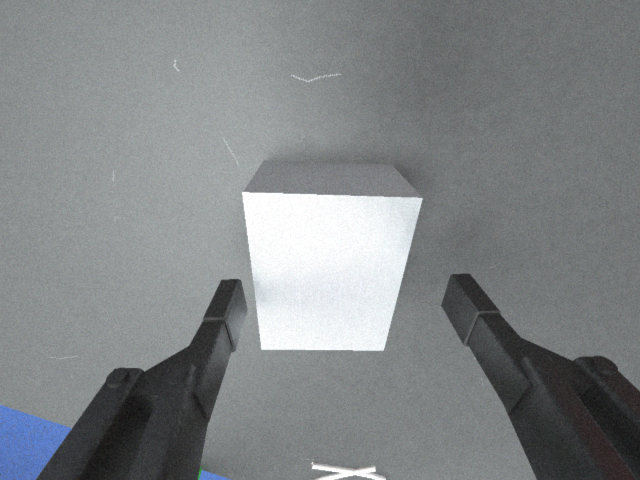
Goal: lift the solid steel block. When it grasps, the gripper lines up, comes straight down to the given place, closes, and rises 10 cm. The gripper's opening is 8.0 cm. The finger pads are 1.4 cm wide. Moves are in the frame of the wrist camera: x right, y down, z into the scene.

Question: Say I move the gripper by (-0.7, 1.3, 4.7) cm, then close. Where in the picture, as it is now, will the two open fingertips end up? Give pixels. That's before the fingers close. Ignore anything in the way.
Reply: (256, 301) and (394, 298)

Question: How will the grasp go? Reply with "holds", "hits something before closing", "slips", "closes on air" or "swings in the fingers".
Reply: swings in the fingers

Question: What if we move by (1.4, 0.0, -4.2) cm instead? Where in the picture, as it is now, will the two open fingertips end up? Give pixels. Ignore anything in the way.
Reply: (252, 332) and (587, 324)

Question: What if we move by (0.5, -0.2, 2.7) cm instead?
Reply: (269, 279) and (428, 275)

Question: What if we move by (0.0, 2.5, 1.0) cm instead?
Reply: (251, 347) and (434, 342)
